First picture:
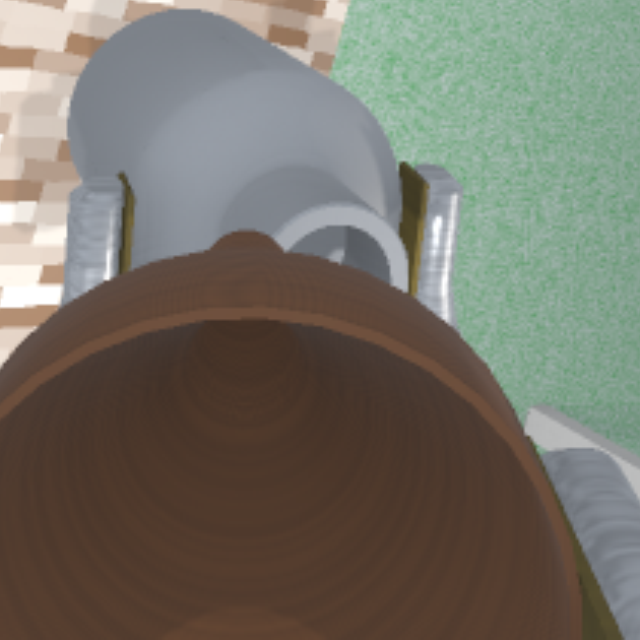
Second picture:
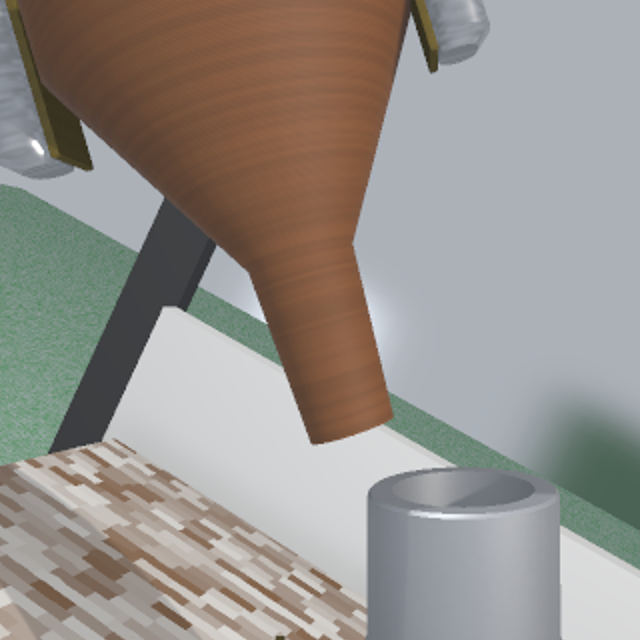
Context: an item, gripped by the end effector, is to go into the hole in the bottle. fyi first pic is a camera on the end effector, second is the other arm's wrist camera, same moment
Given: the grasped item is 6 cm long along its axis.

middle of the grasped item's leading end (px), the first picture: [245, 272]
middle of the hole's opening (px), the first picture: [332, 287]
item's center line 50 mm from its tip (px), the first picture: [243, 539]
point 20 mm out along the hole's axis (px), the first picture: [395, 357]
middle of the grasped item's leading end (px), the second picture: [352, 429]
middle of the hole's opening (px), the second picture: [463, 487]
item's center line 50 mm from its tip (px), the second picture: [240, 53]
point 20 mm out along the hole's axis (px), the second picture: [463, 318]
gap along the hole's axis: 5.9 mm
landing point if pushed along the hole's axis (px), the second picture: [352, 476]
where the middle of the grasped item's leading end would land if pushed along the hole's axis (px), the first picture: [232, 254]

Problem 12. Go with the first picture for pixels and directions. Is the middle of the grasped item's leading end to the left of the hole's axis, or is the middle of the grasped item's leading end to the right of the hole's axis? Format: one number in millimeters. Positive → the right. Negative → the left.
-13.7

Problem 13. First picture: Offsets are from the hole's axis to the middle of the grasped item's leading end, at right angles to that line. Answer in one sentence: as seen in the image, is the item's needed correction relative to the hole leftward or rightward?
Its needed correction is rightward.

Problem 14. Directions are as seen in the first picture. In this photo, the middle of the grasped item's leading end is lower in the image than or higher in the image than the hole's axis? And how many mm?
higher, 6.2 mm

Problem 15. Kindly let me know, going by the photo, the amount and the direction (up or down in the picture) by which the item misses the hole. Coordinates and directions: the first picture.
Up, 6.2 mm

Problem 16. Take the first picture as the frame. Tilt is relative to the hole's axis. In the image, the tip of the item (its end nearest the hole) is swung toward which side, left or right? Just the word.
right

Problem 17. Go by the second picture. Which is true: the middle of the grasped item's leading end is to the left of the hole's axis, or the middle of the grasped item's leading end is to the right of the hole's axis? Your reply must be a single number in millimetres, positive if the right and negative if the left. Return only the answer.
-13.6

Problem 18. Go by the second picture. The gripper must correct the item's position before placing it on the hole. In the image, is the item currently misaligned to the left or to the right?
To the left

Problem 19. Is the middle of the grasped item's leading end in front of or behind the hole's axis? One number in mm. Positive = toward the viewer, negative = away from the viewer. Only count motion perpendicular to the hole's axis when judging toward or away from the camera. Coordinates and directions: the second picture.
-6.4

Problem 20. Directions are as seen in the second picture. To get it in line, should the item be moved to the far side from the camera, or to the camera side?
To the camera side, 6.4 mm.
